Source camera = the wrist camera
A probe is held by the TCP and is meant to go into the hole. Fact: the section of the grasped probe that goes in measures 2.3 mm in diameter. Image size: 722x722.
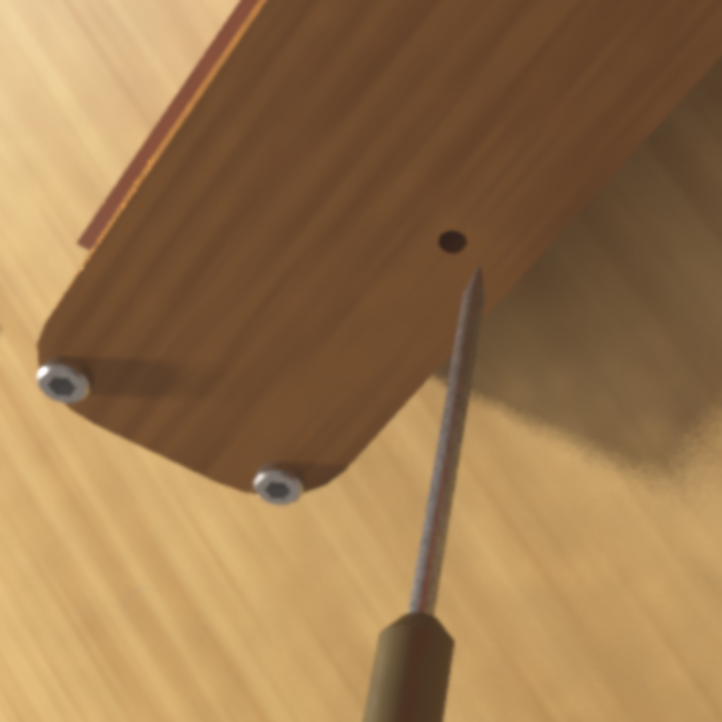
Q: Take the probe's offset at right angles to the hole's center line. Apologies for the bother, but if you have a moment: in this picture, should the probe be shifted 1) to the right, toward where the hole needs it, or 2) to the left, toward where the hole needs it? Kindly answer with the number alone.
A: 2
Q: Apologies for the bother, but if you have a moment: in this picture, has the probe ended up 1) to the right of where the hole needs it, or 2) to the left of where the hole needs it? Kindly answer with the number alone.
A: 1
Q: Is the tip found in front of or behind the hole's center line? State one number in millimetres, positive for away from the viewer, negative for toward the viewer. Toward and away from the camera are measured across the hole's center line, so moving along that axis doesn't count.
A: -0.8
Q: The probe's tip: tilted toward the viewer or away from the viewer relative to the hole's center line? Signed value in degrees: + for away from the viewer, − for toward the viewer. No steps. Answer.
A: -16
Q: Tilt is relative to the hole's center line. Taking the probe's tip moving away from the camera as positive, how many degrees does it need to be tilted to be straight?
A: 16°
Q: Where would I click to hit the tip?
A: (479, 267)
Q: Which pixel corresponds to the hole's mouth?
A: (452, 242)
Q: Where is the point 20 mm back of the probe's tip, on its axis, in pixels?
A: (449, 446)
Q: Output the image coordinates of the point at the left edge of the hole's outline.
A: (438, 239)
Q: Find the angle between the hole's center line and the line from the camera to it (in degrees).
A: 39
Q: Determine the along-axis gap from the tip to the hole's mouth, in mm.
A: 4.2
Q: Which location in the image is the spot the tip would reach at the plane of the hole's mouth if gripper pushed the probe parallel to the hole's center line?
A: (484, 242)
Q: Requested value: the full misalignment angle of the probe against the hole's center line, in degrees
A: 16
